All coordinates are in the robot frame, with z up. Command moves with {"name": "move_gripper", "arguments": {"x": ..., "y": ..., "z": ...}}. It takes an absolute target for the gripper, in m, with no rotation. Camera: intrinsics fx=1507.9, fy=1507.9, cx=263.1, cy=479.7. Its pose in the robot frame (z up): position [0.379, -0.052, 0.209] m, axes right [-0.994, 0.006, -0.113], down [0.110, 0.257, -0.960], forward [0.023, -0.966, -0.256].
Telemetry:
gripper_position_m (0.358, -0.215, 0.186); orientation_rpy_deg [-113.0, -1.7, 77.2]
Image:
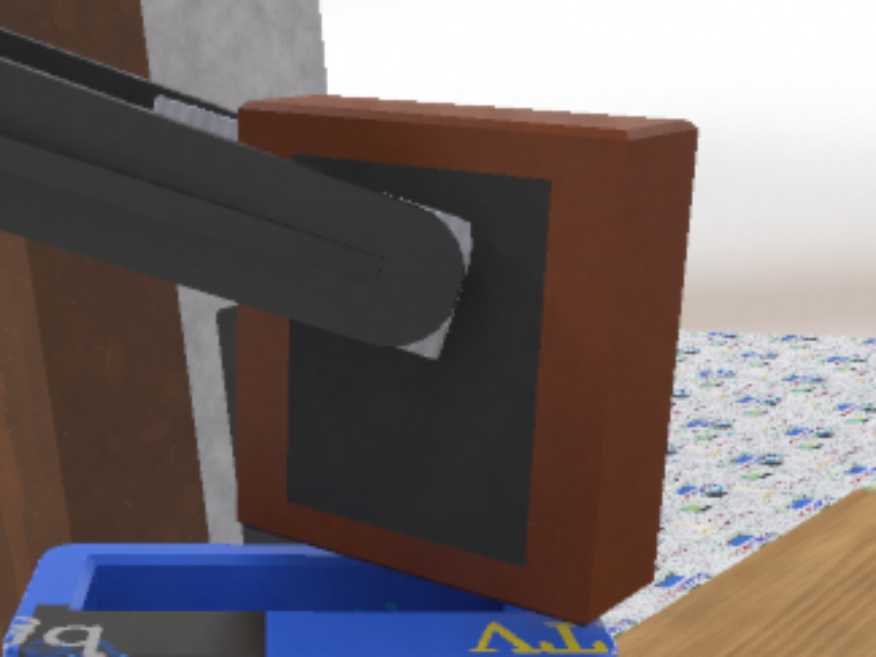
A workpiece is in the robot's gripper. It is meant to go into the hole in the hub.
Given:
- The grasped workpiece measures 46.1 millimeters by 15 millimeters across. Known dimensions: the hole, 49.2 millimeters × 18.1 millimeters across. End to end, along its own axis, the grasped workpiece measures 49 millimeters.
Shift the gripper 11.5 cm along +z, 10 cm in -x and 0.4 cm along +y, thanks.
{"name": "move_gripper", "arguments": {"x": 0.258, "y": -0.211, "z": 0.301}}
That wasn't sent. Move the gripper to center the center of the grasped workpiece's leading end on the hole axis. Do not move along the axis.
{"name": "move_gripper", "arguments": {"x": 0.373, "y": -0.216, "z": 0.188}}
